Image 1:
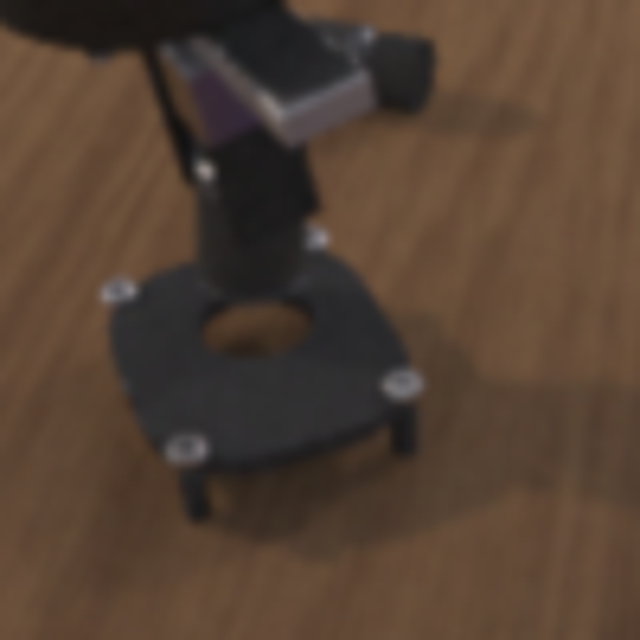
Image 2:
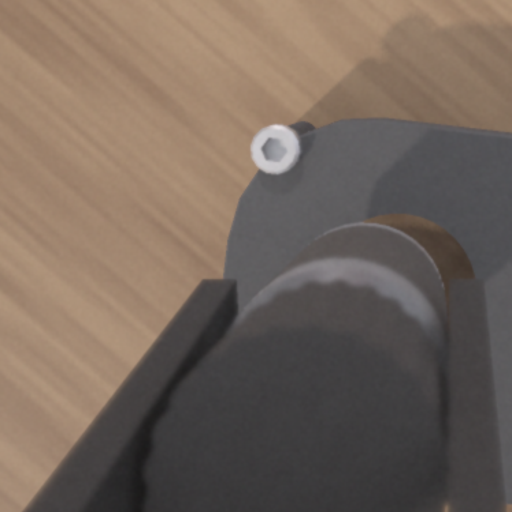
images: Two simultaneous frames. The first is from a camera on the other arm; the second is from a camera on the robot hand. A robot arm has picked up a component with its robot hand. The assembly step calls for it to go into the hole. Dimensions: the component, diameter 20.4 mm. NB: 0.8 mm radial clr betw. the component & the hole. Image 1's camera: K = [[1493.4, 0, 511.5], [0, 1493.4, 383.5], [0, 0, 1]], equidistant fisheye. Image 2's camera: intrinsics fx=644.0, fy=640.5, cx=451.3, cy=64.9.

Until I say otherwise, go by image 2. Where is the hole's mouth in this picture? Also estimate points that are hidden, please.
(397, 293)
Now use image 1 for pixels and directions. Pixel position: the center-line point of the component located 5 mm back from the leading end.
(250, 260)
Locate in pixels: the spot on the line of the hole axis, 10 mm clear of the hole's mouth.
(250, 278)
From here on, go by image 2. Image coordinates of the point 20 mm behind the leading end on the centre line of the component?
(343, 358)
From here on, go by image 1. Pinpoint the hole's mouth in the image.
(255, 320)
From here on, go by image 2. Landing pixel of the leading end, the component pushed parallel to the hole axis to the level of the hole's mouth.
(371, 284)
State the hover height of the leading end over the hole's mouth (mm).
6.4
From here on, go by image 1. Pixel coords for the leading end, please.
(250, 282)
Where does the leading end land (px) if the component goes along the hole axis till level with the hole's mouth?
(253, 309)
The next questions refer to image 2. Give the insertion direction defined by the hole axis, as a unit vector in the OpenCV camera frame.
[0.00, 0.01, 1.00]
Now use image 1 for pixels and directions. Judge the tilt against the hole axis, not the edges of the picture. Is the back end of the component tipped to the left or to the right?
right
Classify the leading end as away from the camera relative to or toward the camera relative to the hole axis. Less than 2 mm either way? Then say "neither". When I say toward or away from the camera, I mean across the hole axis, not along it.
Away
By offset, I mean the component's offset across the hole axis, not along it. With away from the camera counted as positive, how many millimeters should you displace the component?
-3.7 mm
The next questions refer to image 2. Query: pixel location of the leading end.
(365, 301)
